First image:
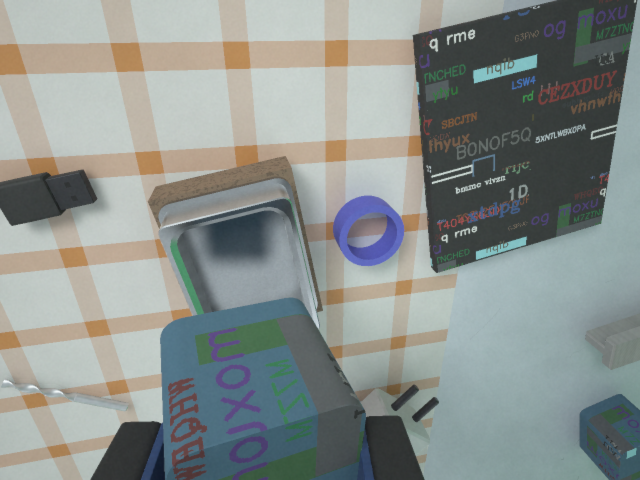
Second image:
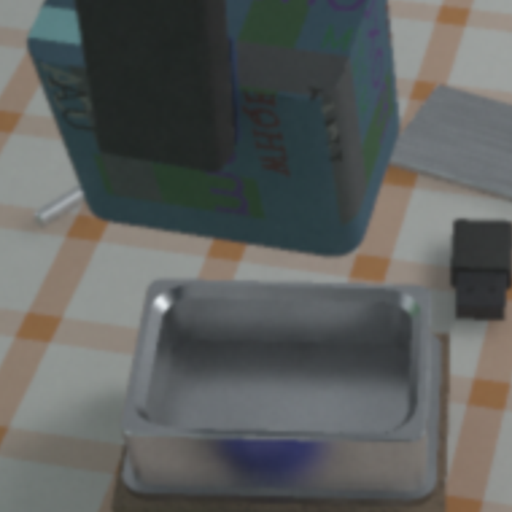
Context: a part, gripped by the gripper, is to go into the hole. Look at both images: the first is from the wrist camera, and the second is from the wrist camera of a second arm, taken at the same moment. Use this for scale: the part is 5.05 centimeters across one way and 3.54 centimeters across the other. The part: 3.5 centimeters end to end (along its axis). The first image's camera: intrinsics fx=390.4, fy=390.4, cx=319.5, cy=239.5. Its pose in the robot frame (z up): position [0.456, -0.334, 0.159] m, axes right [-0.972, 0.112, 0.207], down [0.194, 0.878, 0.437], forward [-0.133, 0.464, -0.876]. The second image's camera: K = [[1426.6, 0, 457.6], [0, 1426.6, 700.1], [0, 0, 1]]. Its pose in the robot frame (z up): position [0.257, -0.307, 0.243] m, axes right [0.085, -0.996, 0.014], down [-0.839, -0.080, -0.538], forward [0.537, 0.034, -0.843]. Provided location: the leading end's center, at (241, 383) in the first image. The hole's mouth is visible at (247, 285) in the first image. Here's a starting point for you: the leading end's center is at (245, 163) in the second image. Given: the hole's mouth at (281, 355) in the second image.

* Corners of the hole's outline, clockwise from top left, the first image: (171, 236), (281, 208), (310, 326), (218, 352)
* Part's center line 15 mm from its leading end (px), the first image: (254, 430)
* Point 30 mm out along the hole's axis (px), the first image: (252, 341)
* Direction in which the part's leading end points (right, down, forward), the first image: [-0.36, -0.43, 0.83]
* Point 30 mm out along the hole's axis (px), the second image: (266, 234)
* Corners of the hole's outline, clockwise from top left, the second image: (164, 289), (413, 295), (406, 426), (139, 419)
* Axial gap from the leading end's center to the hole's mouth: 41.9 mm
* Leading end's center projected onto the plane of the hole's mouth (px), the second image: (268, 340)
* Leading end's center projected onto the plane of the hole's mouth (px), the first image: (238, 295)
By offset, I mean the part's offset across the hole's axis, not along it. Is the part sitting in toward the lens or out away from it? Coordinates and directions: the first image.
out
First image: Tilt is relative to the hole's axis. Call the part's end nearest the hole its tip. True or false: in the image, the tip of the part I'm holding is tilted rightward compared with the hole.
False
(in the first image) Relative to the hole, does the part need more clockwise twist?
No.
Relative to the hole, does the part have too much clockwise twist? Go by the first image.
Yes.
